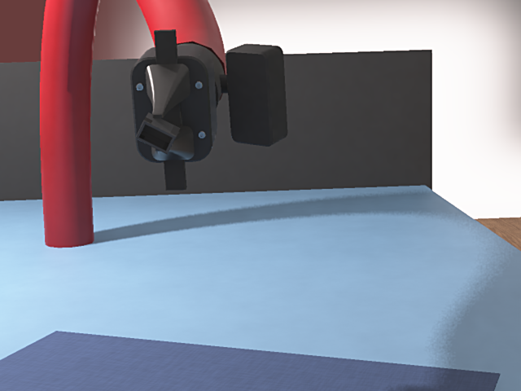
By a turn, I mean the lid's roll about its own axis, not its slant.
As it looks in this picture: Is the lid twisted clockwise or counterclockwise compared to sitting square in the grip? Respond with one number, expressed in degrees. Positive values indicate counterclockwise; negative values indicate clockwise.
-29
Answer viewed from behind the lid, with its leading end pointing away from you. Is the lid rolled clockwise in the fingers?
No
